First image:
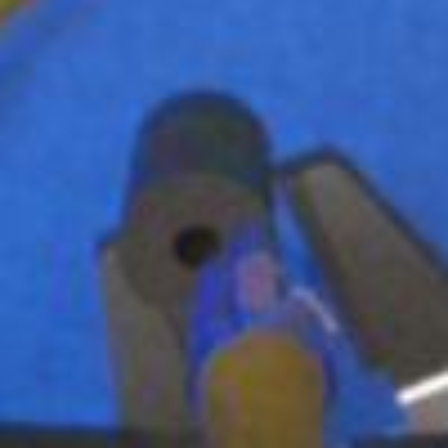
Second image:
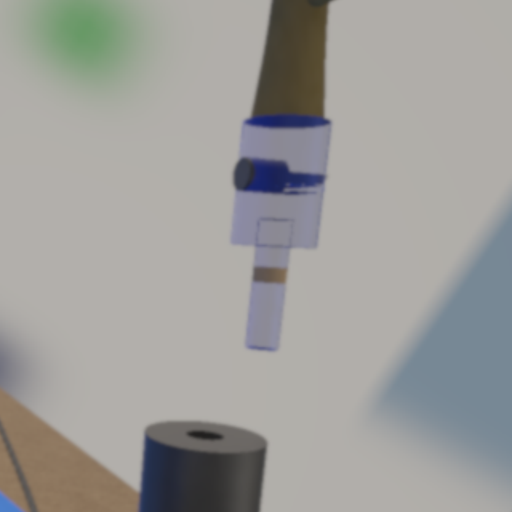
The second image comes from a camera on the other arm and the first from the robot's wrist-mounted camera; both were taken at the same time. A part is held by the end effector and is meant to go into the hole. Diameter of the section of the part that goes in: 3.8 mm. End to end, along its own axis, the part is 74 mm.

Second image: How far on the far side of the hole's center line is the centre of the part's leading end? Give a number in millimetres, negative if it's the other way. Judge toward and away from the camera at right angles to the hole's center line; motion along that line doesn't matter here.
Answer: +4.7
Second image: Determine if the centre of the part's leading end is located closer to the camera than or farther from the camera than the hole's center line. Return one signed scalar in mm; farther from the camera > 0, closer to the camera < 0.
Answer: +4.7
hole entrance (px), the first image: (197, 248)
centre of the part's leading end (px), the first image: (254, 238)
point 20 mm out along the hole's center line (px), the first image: (191, 355)
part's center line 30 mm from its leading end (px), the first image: (262, 417)
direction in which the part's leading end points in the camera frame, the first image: [0.03, -0.17, 0.98]
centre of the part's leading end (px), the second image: (261, 348)
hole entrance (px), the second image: (205, 435)
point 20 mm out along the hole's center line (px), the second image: (221, 261)
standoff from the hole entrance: 10.0 mm
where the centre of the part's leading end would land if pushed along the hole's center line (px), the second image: (252, 431)
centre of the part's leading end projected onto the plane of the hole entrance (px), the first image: (253, 191)
